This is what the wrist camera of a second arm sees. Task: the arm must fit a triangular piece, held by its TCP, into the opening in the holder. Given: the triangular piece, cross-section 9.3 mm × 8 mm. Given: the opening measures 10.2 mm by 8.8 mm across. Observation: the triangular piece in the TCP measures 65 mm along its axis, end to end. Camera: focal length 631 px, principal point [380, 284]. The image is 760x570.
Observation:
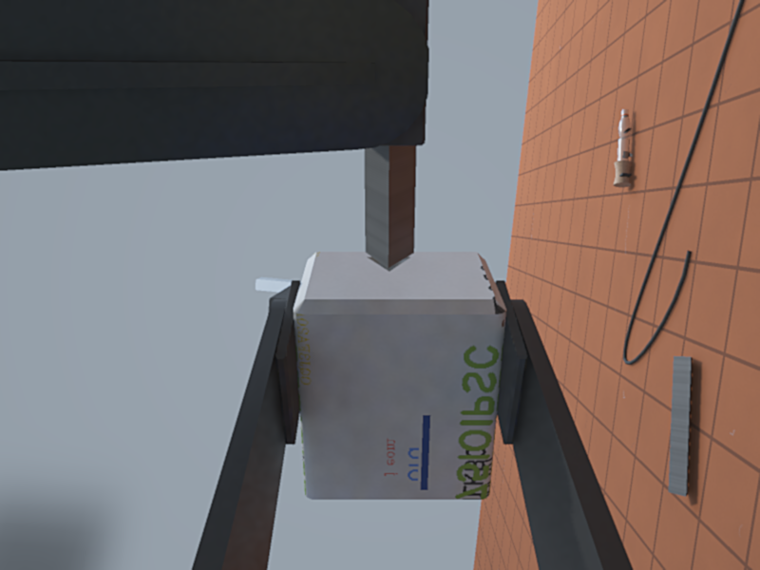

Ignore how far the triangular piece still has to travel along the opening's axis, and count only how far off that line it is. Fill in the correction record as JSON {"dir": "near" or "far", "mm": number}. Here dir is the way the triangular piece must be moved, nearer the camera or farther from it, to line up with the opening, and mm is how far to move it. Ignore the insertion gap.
{"dir": "far", "mm": 20}
